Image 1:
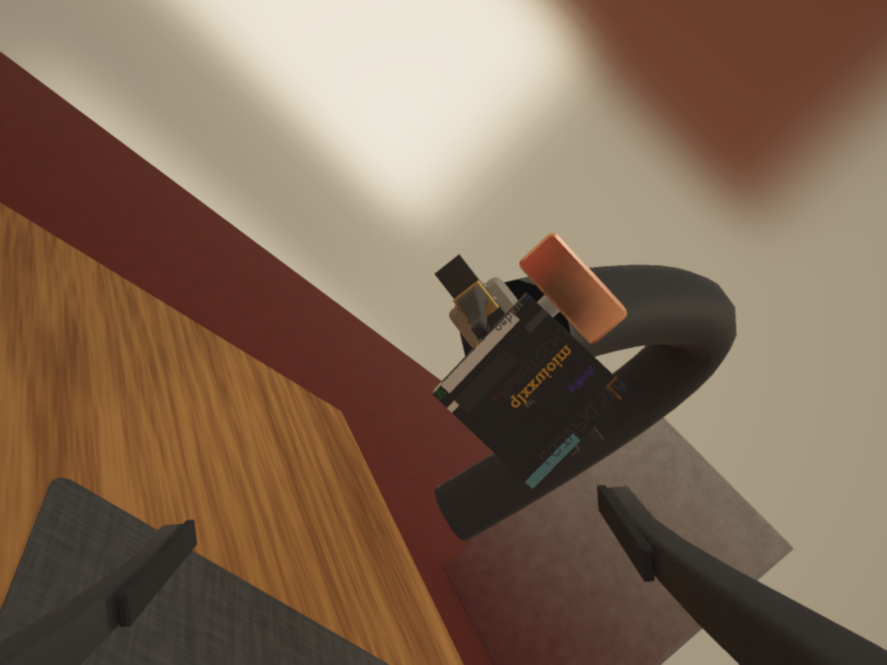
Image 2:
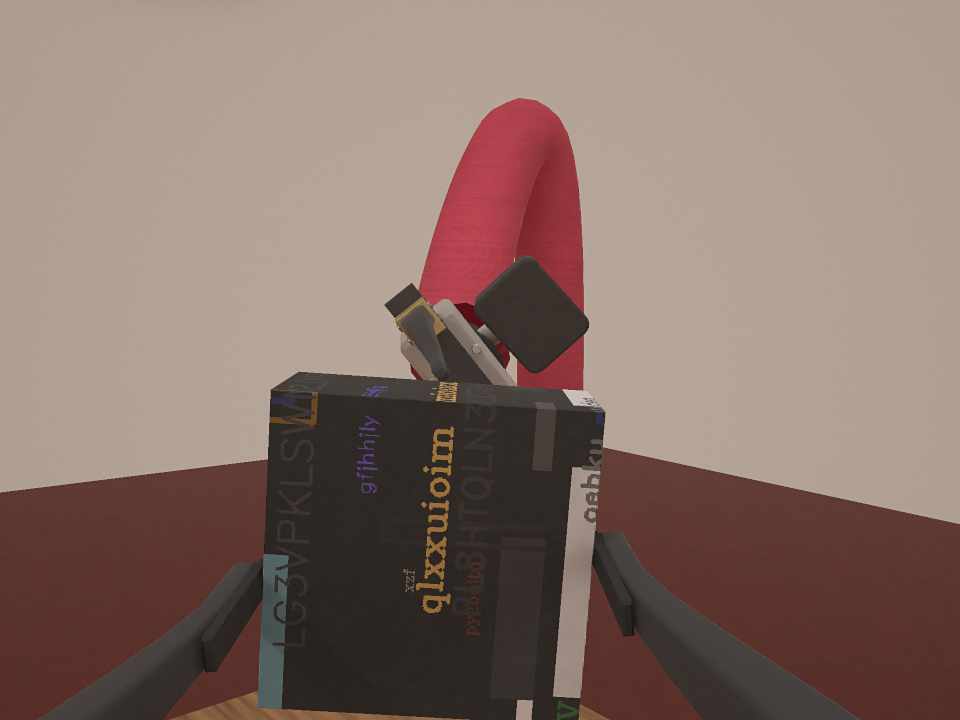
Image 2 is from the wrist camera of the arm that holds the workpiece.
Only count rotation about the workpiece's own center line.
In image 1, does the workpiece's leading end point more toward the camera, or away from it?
toward

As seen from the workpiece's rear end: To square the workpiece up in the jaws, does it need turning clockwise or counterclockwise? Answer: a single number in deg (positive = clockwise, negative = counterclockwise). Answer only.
-9

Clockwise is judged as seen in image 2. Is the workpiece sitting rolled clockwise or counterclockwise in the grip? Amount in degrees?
9° clockwise
